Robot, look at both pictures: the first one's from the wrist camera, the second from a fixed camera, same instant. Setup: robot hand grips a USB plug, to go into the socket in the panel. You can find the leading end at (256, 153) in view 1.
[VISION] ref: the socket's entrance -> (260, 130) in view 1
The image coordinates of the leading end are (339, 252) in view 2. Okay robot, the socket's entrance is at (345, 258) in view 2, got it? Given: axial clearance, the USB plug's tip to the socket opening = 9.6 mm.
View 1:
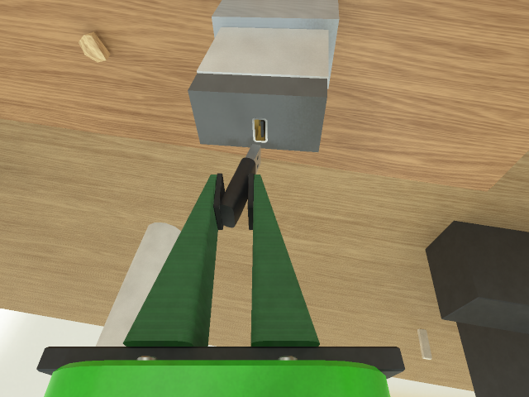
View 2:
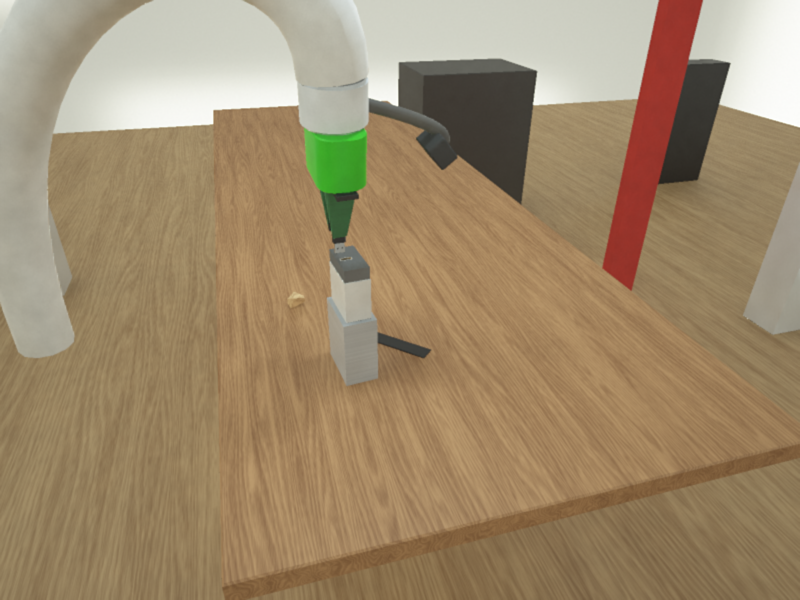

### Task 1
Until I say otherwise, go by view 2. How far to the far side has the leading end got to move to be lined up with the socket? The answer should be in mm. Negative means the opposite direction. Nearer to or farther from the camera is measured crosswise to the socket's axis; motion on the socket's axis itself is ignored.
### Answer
1
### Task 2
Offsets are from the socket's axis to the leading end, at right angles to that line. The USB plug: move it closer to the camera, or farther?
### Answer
Farther
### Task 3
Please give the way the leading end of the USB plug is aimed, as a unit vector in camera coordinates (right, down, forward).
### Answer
[0.03, 0.93, 0.38]
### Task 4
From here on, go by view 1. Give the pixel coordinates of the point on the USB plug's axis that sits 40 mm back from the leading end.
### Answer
(227, 215)
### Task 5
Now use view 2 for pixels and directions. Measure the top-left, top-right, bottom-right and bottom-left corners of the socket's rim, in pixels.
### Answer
(340, 258), (350, 257), (351, 258), (341, 260)
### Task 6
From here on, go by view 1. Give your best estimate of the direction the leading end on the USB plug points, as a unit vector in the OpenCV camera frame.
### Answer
[0.29, -0.73, 0.62]
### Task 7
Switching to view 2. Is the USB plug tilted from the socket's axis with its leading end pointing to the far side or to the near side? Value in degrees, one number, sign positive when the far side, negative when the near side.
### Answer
-9
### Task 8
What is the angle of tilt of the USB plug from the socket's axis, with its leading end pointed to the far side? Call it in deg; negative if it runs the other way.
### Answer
-9
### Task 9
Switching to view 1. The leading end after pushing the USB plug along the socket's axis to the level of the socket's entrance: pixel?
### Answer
(259, 141)
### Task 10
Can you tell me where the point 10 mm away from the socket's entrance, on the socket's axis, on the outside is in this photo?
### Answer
(257, 143)
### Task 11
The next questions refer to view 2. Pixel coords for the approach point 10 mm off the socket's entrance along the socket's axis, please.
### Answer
(345, 251)
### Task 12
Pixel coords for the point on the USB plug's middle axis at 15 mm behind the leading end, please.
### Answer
(339, 240)
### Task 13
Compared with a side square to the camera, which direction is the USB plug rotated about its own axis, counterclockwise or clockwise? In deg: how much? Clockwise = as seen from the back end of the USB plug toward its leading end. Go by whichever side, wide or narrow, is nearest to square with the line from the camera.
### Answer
Unclear from this view: somewhere between 5° counterclockwise and 51° counterclockwise. I'd look again from closer, or from another side.
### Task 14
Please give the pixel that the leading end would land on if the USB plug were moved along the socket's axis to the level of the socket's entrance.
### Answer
(340, 259)
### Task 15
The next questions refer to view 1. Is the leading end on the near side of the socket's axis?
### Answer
No
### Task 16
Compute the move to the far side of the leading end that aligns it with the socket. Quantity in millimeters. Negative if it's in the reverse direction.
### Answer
-7
